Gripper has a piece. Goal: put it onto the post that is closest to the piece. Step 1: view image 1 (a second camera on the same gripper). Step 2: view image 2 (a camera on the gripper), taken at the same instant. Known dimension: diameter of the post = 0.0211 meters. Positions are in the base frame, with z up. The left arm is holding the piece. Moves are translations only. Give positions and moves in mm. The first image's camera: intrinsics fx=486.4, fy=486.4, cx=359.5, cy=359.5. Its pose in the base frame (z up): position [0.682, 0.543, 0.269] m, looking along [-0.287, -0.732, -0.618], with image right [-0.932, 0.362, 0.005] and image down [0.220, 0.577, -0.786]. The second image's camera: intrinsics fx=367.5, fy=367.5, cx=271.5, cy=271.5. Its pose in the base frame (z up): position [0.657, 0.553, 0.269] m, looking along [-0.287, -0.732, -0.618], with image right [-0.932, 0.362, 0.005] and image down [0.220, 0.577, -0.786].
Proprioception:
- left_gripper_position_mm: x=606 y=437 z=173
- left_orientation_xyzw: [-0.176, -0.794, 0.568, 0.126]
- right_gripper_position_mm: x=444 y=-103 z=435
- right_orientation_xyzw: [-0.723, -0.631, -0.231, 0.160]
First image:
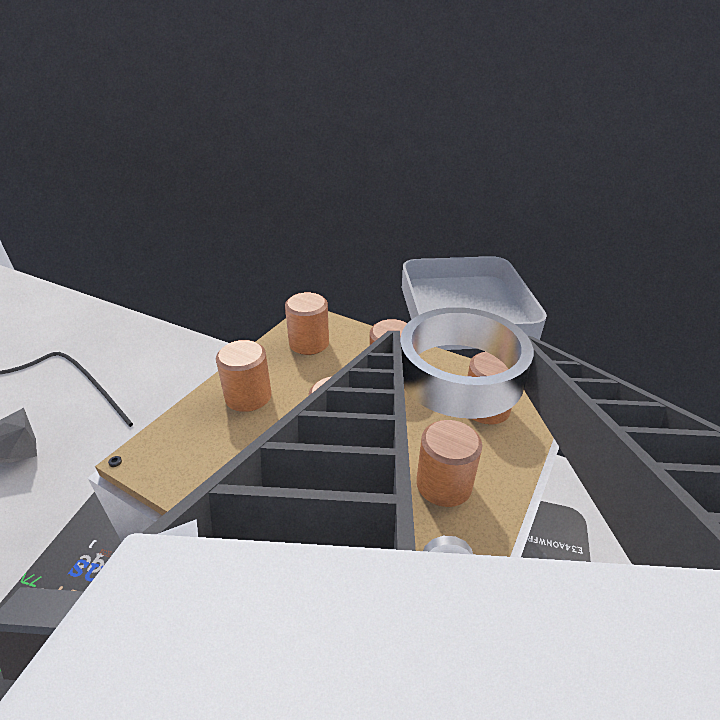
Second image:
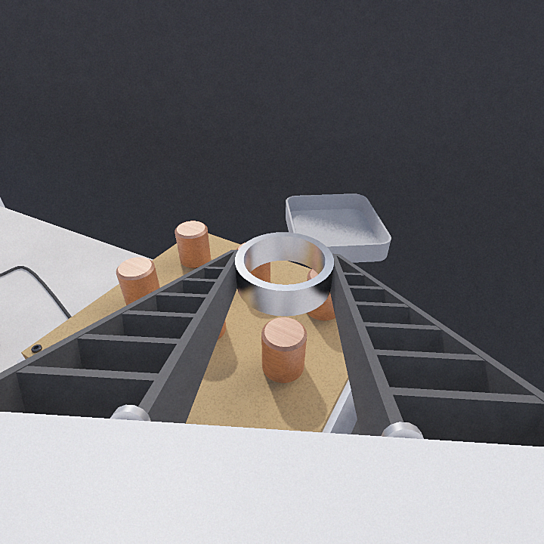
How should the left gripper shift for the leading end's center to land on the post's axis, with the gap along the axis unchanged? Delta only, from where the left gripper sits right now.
x=-1 y=0 z=0
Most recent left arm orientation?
[-0.176, -0.794, 0.568, 0.126]
